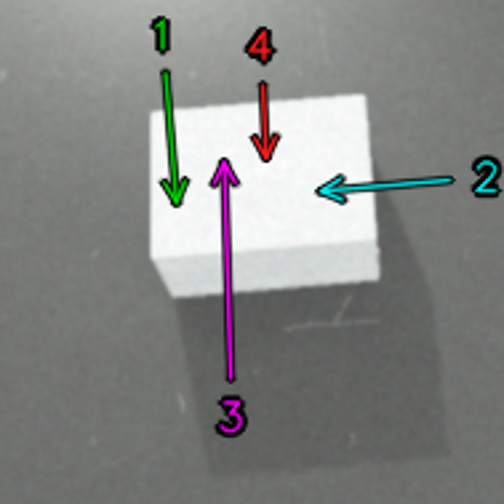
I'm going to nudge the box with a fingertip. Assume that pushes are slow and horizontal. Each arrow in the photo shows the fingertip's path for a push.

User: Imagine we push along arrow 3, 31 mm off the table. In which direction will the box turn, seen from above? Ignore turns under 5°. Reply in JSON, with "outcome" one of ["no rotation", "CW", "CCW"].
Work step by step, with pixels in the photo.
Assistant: The push goes from (230, 379) to (224, 162).
In the photo, it goes mostly up.
The center of mass is at (267, 197). Projected to the push's height, it's at (264, 185).
The push's line passes left of the center of mass.
Pushing up, left of the center of mass, turns it clockwise.
Answer: {"outcome": "CW"}
